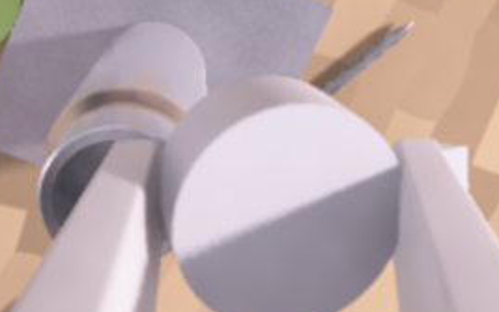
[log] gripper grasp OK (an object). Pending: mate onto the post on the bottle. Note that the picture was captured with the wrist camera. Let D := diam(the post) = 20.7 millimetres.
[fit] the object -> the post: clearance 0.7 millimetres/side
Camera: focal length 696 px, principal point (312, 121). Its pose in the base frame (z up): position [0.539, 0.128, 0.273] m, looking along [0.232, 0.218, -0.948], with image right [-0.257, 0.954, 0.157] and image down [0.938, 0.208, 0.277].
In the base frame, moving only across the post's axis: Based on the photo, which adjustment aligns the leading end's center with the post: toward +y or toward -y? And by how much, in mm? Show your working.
Move to the right ≈ -18.4 mm, along [-0.19, 0.98, 0.00]
Move away from the viewer ≈ 5.7 mm, along [0.98, 0.19, 0.00]
y: -18.4 × 0.98 + 5.7 × 0.19 = -16.9 mm
Answer: -y, 16.9 mm

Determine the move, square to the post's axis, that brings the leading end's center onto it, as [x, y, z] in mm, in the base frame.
[9.0, -17.0, 0.0]

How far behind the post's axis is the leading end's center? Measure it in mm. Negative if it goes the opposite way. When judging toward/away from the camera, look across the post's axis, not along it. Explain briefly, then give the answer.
Leading end at (262, 176), post at (118, 200)
Gap along the axis ≈ 5.3 mm
Pushed straight on, it lands at (258, 163)
Its miss has a component of 39.6 px toward the viewer
Scale that way ≈ 7.01 px/mm
Offset = 39.6 / 7.01 = 5.6 mm
Answer: -5.6

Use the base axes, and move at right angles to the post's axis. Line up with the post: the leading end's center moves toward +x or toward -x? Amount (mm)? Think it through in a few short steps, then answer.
Move to the right ≈ -18.4 mm, along [-0.19, 0.98, 0.00]
Move away from the viewer ≈ 5.7 mm, along [0.98, 0.19, 0.00]
x: -18.4 × -0.19 + 5.7 × 0.98 = 9.1 mm
Answer: +x, 9.1 mm

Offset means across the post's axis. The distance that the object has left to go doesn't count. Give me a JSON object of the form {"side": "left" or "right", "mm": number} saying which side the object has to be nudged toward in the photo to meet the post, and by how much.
{"side": "left", "mm": 18.4}

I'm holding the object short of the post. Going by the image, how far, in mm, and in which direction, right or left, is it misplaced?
18.4 mm, right

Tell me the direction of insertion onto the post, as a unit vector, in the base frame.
[0.00, 0.00, -1.00]

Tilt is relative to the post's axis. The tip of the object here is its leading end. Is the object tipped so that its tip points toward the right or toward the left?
Its tip points toward the left.

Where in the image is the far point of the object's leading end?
(257, 270)

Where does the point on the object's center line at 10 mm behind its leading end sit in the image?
(284, 206)

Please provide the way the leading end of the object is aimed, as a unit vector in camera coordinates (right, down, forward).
[-0.32, -0.27, 0.91]
